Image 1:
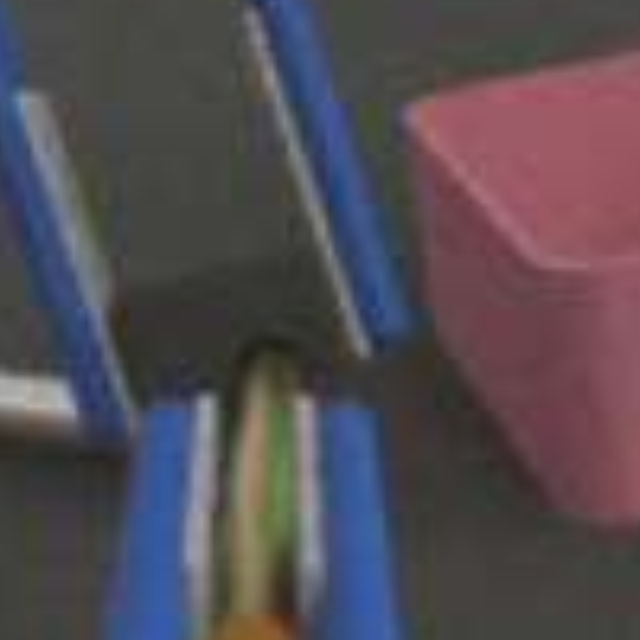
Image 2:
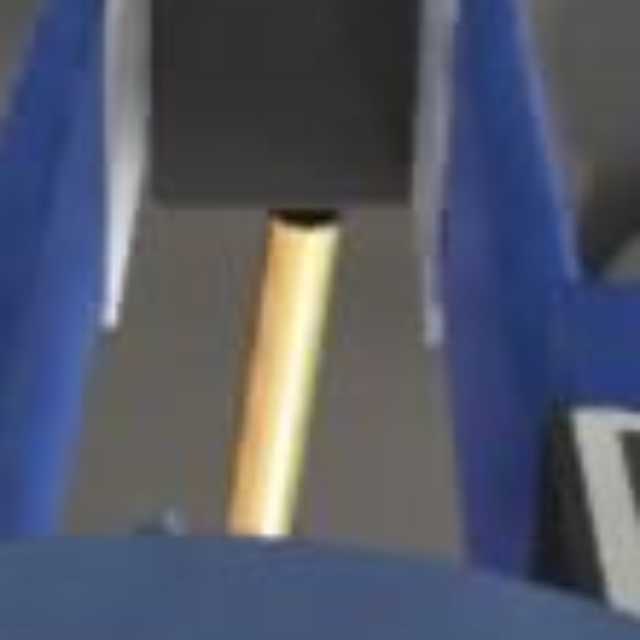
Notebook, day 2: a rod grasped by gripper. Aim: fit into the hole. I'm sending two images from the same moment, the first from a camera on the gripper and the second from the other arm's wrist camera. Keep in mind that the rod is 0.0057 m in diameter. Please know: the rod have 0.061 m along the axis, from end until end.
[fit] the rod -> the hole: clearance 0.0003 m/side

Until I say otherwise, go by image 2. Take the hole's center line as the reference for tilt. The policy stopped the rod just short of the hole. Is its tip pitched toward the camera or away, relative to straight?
Its tip is pitched toward the camera.
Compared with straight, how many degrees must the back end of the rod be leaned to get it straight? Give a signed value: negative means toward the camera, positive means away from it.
-12°
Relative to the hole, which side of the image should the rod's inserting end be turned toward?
Left
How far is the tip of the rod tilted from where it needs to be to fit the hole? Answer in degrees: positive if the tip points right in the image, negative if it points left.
+5°
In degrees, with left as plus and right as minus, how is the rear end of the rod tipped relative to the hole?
+5°
